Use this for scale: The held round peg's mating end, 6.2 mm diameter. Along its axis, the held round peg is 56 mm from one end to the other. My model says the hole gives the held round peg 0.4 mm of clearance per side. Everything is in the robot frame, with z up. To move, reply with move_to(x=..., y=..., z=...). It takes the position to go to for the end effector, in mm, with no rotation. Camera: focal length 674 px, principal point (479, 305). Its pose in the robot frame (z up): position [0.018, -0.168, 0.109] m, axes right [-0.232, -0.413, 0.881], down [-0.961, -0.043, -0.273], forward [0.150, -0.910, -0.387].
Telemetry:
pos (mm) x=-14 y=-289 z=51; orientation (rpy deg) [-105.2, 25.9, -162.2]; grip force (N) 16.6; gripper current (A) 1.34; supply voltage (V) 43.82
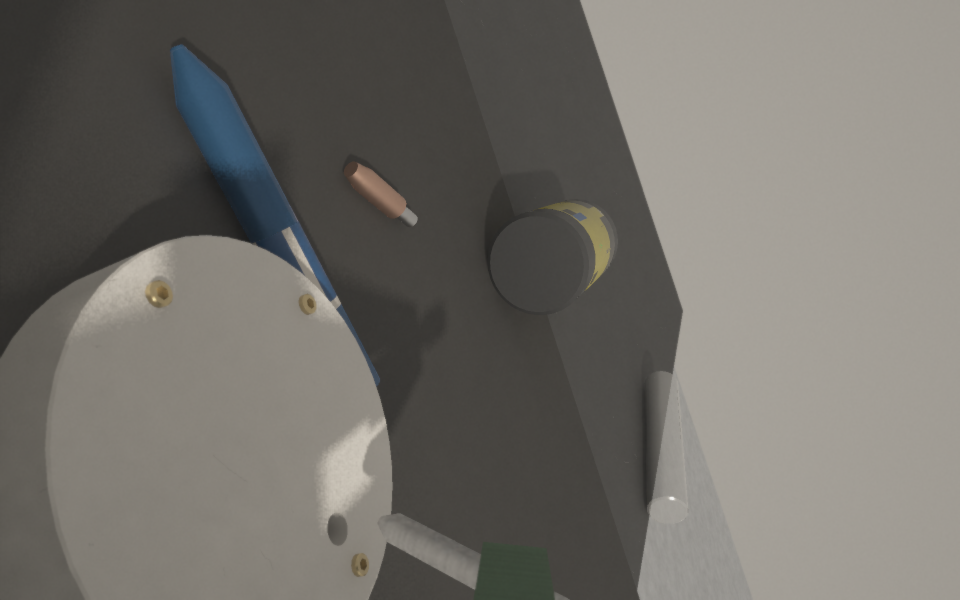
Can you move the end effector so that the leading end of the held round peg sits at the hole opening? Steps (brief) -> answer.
Now at x=-14 y=-289 z=51
Move by x=0 y=0 z=-12
x: -14 + 0 = -14
y: -289 + 0 = -289
z: 51 - 12 = 39
Final answer: move_to(x=-14, y=-289, z=39)
